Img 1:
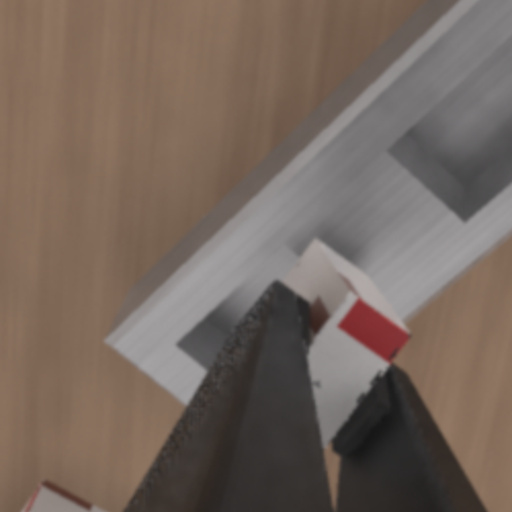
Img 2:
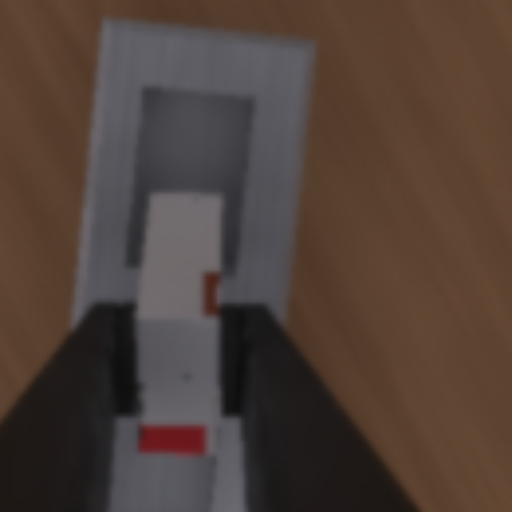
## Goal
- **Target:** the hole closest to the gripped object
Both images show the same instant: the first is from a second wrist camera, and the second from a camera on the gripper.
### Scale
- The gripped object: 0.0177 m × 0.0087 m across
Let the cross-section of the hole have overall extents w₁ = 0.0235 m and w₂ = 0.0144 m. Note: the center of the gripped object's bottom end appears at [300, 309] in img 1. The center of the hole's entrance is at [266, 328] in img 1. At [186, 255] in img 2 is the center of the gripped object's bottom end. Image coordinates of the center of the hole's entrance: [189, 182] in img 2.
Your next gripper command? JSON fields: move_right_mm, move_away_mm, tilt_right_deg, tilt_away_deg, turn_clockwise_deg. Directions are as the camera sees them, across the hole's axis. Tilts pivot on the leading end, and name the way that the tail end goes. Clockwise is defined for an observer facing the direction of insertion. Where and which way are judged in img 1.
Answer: {"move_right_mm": -3.9, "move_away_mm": 7.8, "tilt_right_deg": -10, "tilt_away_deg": 19, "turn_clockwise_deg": 5}
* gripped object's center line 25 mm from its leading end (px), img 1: [328, 368]
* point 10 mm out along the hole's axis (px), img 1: [255, 368]
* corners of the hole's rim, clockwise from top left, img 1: [174, 344], [284, 244], [361, 310], [250, 405]
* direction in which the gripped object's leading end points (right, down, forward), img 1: [-0.14, -0.20, 0.97]
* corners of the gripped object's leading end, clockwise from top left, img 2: [150, 192], [221, 193], [219, 316], [151, 315]
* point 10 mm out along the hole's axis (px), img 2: [189, 190]
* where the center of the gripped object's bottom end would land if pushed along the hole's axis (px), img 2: [186, 249]
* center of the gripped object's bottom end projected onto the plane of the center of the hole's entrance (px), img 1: [305, 288]
